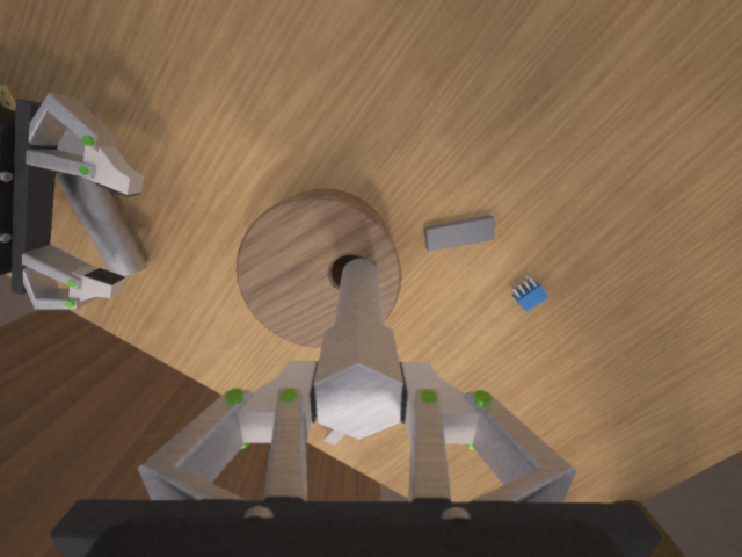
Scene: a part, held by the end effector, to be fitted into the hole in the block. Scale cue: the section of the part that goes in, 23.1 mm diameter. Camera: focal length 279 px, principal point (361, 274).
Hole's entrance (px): (349, 273)
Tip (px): (359, 275)
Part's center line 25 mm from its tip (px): (359, 292)
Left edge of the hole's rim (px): (330, 272)
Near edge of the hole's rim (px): (350, 255)
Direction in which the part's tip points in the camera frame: [0.00, -0.37, 0.93]
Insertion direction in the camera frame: [0.00, -0.37, 0.93]
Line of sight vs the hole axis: 22 deg
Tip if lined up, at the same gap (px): (349, 275)
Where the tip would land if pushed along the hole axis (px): (359, 274)
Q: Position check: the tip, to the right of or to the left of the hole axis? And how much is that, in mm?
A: Right, 7.0 mm
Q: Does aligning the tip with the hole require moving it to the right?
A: No
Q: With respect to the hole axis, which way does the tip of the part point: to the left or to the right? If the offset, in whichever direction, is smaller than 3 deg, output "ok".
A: ok
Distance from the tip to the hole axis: 7.0 mm
